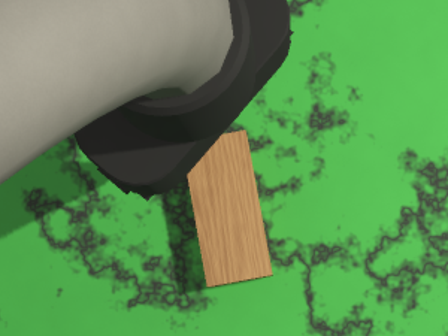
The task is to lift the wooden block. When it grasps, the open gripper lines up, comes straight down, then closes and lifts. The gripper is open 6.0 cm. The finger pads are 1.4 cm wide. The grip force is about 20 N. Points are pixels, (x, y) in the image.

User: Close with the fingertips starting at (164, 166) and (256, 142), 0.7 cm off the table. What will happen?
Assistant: It's held firmly, and lifts cleanly.
